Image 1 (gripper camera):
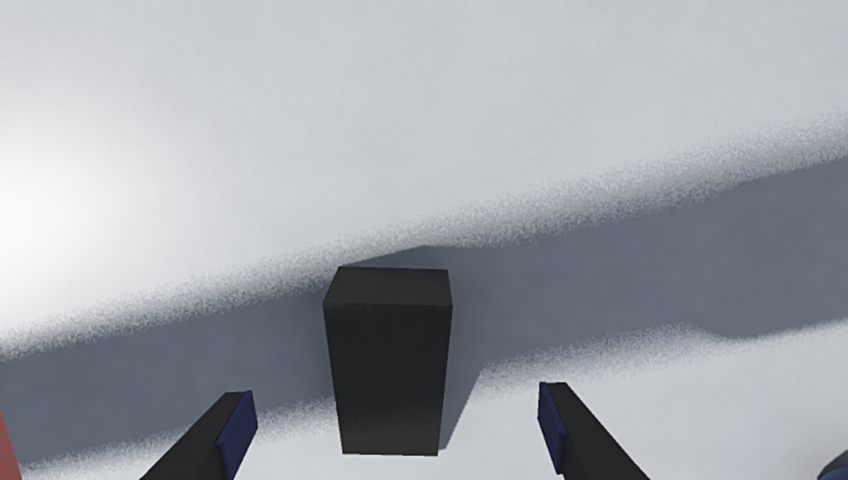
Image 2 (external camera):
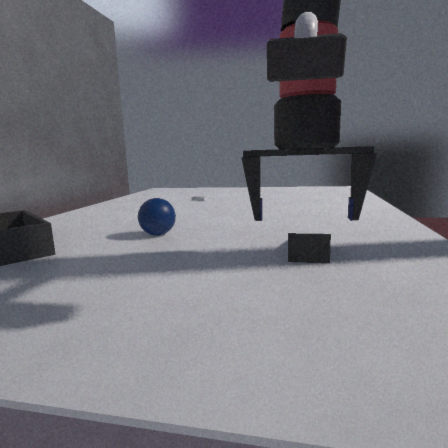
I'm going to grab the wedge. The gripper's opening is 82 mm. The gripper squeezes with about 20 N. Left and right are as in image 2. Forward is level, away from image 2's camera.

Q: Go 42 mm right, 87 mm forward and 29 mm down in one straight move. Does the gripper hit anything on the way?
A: No.
